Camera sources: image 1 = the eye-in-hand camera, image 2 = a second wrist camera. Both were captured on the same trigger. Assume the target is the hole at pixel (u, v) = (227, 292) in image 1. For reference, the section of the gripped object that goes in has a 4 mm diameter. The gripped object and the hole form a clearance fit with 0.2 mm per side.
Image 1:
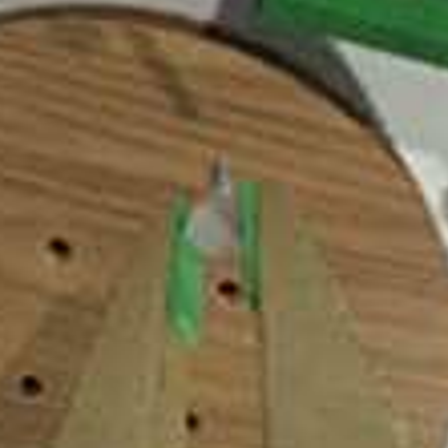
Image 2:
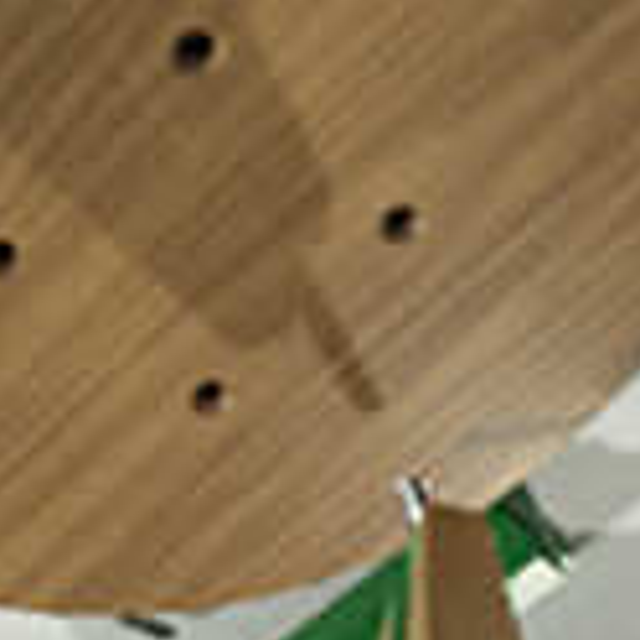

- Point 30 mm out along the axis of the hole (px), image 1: [223, 379]
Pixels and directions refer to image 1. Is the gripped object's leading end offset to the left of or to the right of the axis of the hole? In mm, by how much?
2.8 mm left
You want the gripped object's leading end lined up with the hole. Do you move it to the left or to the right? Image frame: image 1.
Right
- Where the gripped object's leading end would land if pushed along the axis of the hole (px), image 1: [220, 155]
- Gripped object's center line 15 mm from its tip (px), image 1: [217, 206]
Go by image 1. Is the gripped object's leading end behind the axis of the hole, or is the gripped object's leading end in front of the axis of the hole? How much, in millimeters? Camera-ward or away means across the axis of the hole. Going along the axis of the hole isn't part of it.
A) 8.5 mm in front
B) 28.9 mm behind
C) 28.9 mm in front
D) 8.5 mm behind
C
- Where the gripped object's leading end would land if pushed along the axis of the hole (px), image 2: [397, 452]
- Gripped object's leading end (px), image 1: [219, 170]
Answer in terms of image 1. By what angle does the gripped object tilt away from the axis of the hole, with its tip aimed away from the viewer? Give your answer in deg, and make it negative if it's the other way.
0
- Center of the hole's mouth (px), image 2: [210, 397]
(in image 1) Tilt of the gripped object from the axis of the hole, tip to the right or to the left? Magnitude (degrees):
0°
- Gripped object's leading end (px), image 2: [409, 487]
